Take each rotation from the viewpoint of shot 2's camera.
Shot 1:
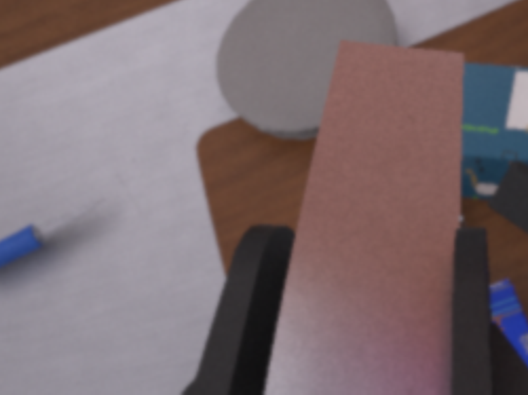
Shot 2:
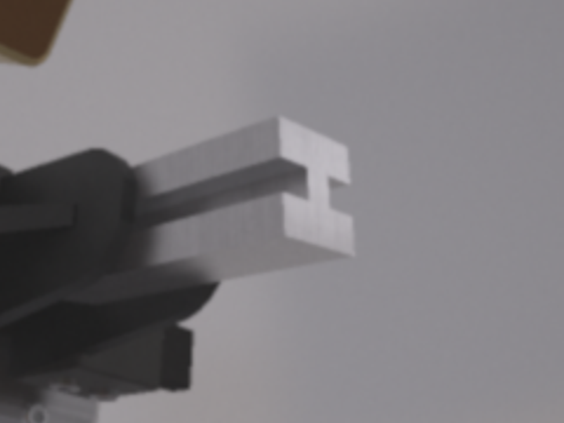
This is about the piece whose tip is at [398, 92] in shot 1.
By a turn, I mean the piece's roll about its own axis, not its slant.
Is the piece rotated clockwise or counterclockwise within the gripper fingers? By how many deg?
9° counterclockwise
